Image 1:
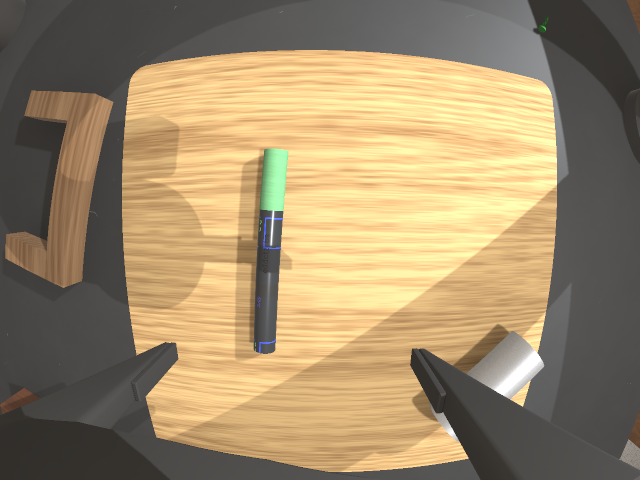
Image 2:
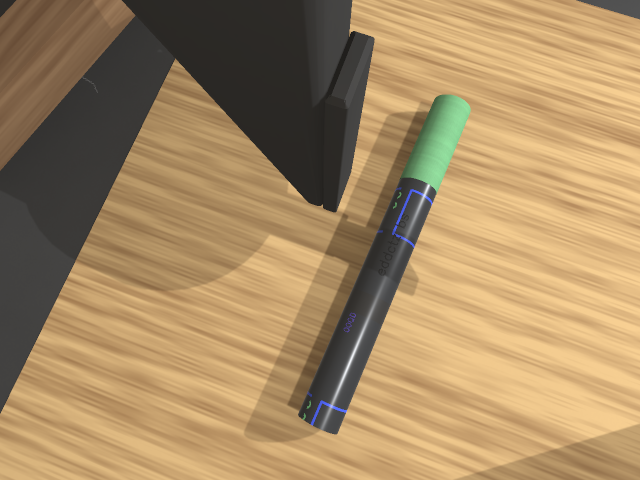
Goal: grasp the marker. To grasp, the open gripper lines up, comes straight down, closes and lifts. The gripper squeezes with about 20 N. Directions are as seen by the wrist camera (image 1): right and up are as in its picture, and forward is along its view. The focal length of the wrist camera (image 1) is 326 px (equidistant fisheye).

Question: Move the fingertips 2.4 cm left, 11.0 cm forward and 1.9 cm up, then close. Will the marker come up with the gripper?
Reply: Yes

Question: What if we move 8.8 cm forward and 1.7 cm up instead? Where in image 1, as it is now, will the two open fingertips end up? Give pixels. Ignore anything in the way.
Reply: [234, 279] and [373, 280]

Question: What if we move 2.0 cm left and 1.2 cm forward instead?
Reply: [147, 337] and [351, 348]

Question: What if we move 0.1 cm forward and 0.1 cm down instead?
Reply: [179, 352] and [409, 358]

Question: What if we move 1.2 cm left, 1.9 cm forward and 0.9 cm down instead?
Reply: [172, 353] and [369, 362]
